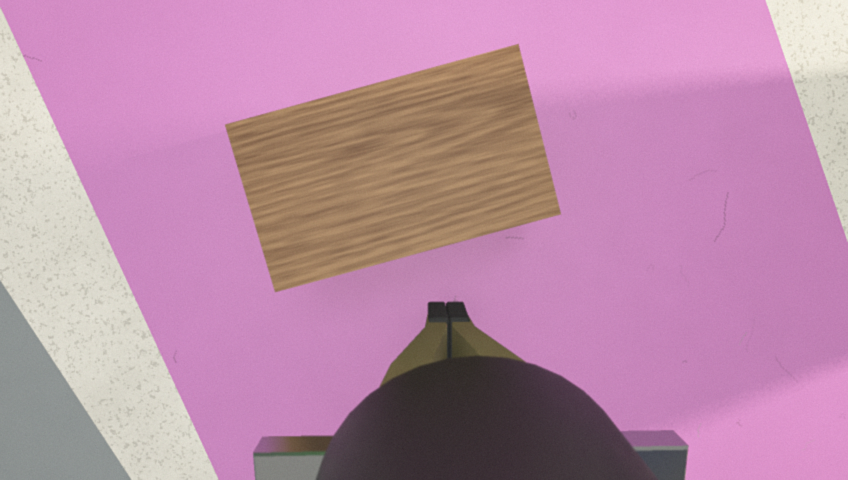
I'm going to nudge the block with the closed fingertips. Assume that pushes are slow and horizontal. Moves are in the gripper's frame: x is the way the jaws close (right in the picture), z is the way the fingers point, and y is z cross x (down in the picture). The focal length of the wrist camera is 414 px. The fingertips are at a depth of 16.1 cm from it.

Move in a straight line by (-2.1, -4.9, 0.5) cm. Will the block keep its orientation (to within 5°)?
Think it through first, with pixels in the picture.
The push goes from (445, 331) to (389, 203).
In the picture, it goes mostly up.
The center of mass is at (398, 176). Projected to the push's height, it's at (400, 180).
The push's line passes left of the center of mass.
Pushing up, left of the center of mass, turns it clockwise.
Answer: No
